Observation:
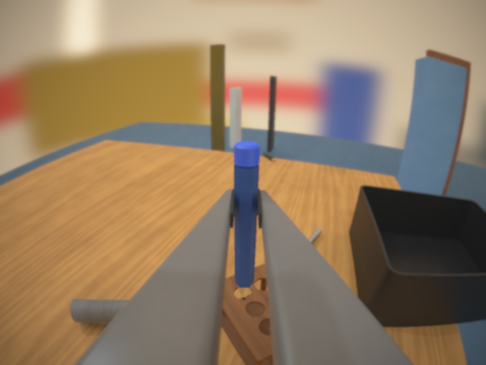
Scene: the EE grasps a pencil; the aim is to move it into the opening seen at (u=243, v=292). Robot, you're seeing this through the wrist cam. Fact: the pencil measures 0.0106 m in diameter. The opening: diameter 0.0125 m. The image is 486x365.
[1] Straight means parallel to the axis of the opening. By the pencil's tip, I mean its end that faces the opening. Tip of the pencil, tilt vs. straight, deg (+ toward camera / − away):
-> 2°
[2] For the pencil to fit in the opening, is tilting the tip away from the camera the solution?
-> Yes
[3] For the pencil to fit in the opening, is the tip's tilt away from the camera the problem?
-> No
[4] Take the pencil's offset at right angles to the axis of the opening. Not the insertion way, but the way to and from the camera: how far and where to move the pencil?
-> 15.1 mm farther from the camera
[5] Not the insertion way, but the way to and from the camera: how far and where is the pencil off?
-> 15.1 mm too close to the camera
